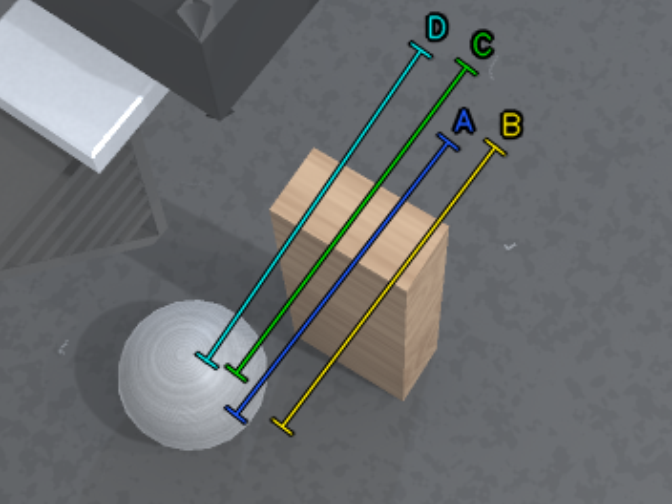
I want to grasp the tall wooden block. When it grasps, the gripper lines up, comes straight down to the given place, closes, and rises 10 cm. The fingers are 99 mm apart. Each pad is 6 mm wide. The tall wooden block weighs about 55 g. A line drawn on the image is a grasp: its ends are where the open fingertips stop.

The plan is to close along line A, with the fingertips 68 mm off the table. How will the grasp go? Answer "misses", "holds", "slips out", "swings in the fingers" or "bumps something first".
holds
